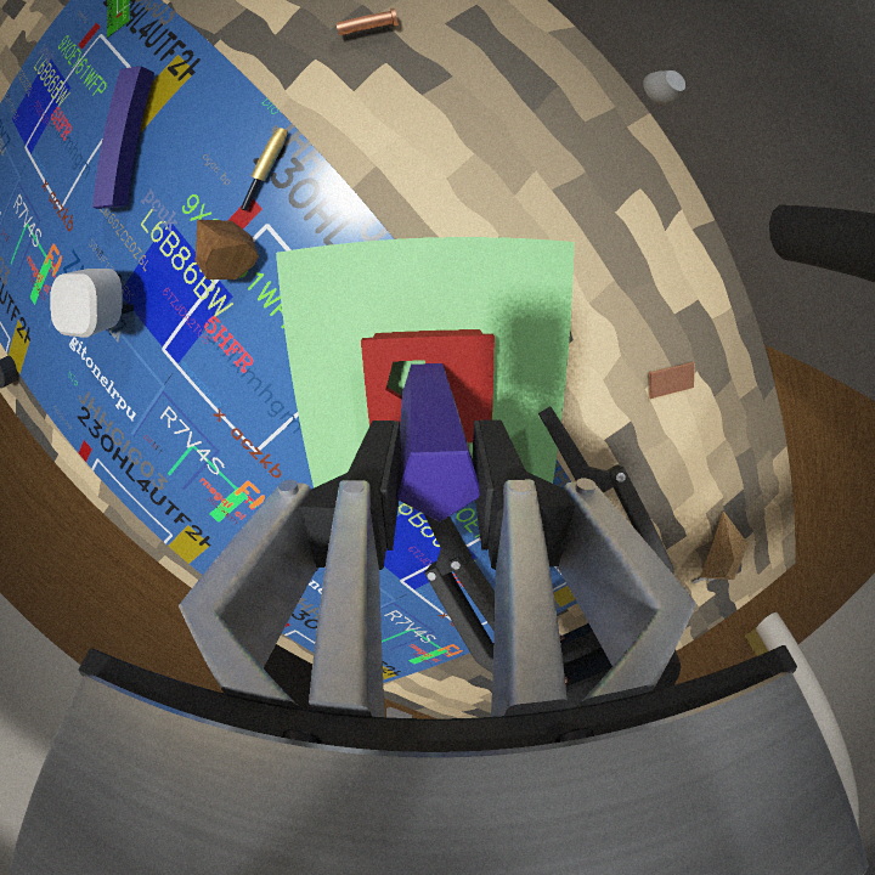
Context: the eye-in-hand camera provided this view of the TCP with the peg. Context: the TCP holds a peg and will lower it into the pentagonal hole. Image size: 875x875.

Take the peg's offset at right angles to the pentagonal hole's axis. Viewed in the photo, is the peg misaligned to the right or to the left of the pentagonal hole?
Right
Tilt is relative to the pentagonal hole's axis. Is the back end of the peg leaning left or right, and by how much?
Right, 2.0°
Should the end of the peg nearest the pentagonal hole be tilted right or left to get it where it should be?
right
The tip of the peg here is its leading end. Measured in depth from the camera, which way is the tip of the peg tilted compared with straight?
Away from the camera
